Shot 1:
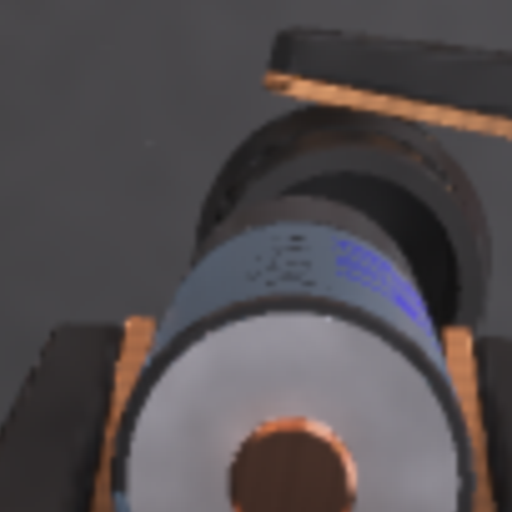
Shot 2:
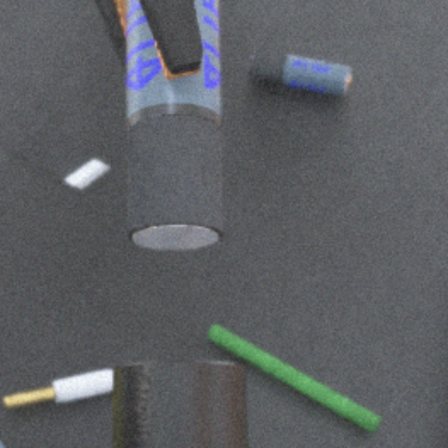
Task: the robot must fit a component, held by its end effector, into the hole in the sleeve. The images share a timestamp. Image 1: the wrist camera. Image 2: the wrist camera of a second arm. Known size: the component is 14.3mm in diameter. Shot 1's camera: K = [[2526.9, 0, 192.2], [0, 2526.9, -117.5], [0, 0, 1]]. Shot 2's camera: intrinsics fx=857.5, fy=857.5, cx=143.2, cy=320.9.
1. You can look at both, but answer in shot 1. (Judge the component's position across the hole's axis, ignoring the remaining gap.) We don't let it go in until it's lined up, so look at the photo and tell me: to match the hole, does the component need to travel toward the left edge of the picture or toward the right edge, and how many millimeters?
Toward the right edge, 3.1 mm
